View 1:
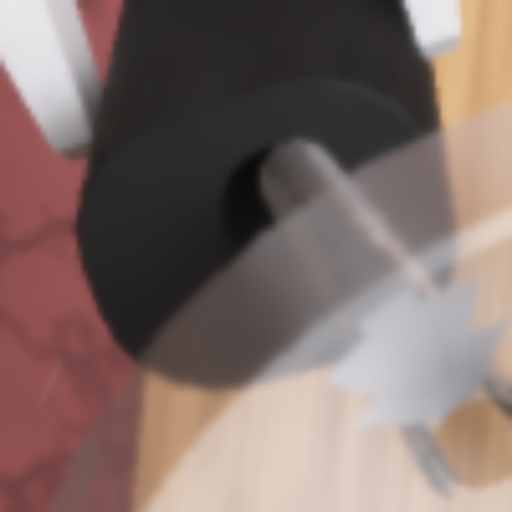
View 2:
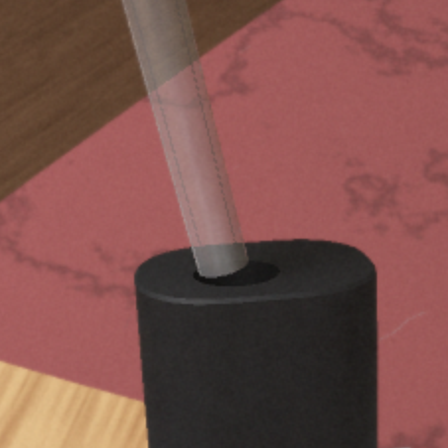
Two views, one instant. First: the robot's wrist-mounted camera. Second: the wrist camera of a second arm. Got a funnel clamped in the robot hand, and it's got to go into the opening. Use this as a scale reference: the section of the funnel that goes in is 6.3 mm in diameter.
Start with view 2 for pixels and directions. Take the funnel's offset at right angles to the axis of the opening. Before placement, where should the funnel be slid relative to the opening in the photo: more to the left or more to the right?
It should be slid more to the right.

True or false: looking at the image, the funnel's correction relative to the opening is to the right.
True

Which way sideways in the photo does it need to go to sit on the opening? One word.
right

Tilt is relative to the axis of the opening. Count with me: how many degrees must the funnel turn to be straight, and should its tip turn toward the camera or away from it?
2 degrees, toward the camera.

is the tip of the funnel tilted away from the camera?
yes

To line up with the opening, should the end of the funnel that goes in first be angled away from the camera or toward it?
toward

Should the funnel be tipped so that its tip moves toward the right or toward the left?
Its tip should move toward the left.

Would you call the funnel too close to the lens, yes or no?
Yes
